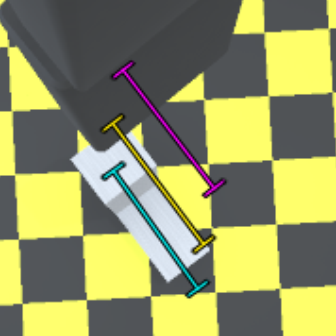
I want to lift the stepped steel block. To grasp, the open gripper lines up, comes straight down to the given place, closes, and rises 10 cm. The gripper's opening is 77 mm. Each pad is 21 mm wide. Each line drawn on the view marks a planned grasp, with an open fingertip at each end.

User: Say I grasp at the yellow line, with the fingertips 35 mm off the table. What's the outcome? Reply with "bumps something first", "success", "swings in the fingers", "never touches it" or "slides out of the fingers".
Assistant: success
